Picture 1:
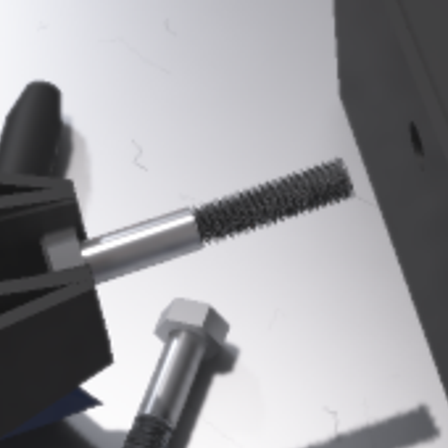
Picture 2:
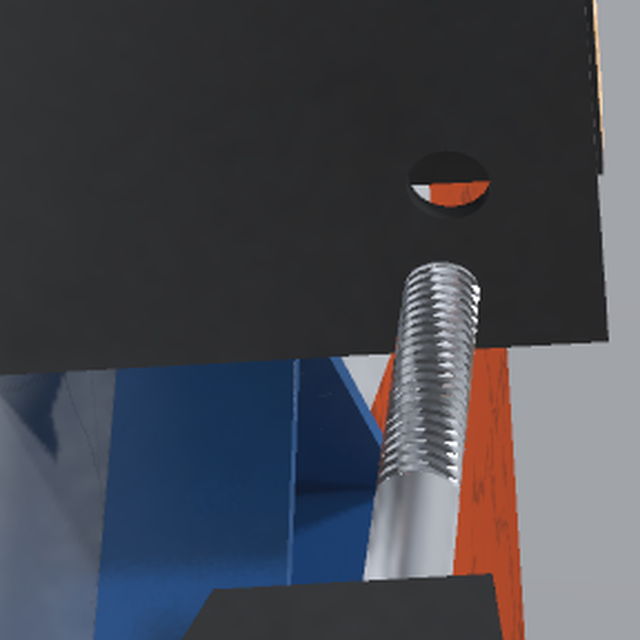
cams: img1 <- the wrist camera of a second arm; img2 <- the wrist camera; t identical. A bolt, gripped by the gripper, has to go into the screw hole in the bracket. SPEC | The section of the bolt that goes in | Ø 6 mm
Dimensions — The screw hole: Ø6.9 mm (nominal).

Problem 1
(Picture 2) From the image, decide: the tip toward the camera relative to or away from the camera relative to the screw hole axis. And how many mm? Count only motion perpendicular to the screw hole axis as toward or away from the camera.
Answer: Away, 2 mm
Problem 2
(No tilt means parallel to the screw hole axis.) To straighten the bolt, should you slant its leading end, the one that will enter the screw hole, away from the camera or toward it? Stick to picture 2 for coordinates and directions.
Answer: away
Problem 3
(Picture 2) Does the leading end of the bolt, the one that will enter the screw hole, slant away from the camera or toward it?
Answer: toward
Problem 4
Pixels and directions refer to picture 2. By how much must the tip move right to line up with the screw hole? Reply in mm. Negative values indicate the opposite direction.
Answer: 0
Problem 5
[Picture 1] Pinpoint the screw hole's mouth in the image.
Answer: (417, 146)
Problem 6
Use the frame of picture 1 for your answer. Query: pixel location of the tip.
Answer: (346, 177)
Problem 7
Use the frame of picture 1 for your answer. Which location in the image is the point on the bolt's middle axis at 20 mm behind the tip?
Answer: (199, 226)
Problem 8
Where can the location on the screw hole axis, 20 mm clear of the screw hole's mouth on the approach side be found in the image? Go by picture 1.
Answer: (270, 181)
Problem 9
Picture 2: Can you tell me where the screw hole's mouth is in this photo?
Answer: (448, 185)
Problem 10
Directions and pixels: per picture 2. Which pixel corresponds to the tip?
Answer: (442, 287)
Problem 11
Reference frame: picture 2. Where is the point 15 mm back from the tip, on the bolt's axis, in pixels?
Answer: (424, 436)
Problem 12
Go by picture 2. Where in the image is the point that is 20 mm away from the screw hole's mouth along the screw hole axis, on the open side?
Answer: (433, 350)
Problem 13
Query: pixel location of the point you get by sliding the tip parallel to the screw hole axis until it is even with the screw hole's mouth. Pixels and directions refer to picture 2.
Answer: (449, 206)
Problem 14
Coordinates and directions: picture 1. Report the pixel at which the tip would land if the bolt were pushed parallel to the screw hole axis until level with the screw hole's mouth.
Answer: (422, 159)
